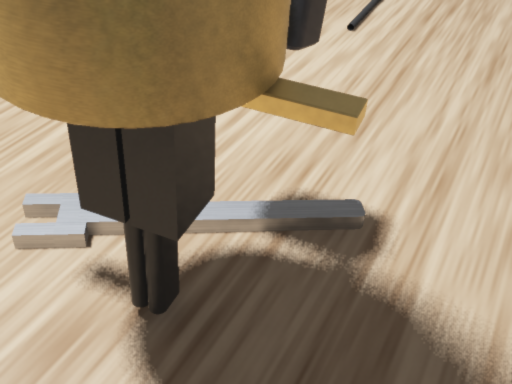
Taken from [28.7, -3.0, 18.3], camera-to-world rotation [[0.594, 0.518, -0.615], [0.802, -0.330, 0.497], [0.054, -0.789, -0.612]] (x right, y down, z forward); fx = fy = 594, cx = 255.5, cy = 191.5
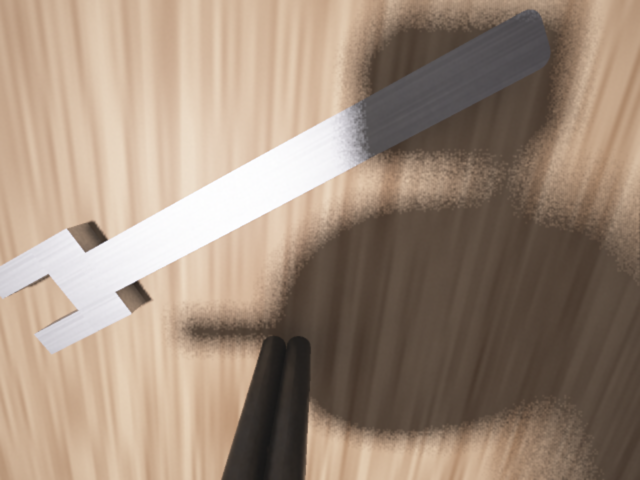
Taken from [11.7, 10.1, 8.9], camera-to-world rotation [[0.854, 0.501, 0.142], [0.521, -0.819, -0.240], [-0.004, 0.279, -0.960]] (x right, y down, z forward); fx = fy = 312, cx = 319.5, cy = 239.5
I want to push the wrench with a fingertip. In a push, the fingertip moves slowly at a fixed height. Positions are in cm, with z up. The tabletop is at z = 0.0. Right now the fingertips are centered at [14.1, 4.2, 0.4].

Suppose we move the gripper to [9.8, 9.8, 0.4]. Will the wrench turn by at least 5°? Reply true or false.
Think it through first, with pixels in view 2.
The push goes from [287, 355] to [252, 118].
In view 2, it goes mostly up.
The center of mass is at [228, 203].
The push's line passes right of the center of mass.
Pushing up, right of the center of mass, turns it counterclockwise.
Answer: true

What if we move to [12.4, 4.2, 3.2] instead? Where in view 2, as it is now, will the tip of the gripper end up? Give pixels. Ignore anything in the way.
[212, 400]
